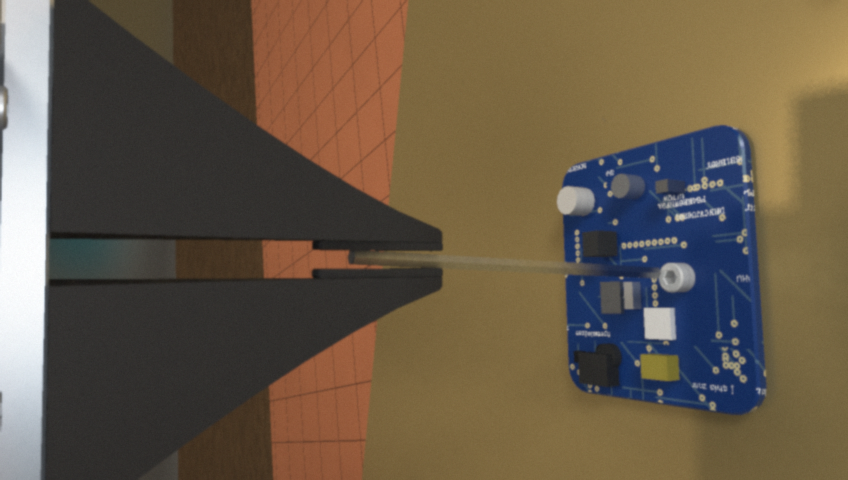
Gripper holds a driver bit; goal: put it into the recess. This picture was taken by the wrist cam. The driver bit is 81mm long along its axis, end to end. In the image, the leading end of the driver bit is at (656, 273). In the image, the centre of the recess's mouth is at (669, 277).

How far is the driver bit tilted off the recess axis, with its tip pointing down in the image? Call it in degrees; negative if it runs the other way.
1.5
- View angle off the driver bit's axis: 39.9°
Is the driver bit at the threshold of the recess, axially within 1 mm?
Yes
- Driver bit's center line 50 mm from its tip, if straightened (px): (490, 270)
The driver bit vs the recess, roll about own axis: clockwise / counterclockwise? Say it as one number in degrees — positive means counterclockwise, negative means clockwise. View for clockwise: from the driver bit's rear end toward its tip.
-3.8
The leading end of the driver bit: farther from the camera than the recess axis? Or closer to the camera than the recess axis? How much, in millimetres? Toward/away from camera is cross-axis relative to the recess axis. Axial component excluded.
Farther, 3.7 mm
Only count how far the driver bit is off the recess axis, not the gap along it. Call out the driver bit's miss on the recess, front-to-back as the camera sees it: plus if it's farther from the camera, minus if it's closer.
+3.7 mm
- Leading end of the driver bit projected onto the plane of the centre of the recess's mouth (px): (657, 273)
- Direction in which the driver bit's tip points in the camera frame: [0.86, 0.06, 0.50]
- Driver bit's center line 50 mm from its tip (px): (490, 264)
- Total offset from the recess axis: 3.8 mm
